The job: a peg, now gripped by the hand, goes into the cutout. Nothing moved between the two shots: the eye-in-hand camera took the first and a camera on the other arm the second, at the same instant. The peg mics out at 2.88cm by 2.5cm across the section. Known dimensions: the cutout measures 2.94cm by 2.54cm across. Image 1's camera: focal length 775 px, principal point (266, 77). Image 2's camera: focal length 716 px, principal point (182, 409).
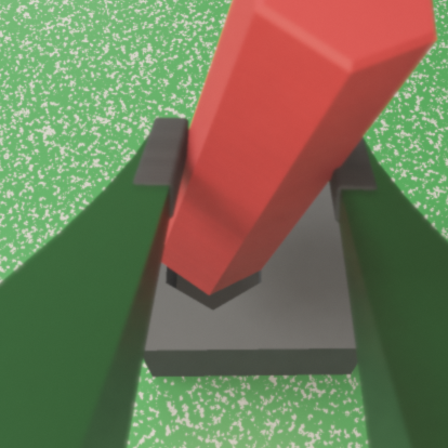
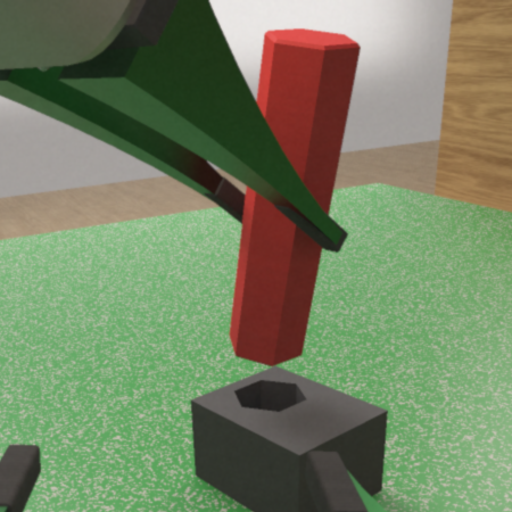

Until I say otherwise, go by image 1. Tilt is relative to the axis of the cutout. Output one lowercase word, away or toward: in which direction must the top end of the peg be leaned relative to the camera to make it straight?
away

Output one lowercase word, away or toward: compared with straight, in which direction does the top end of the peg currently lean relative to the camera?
toward

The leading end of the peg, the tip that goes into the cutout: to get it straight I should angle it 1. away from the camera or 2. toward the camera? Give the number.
2

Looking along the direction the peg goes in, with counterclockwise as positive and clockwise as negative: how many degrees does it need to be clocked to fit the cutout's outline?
2°

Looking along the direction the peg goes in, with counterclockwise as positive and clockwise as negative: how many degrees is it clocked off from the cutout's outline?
-2°

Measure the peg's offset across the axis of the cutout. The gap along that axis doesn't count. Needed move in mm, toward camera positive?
-2.5 mm

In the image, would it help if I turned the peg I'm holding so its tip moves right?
Yes

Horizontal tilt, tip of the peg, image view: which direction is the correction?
Right
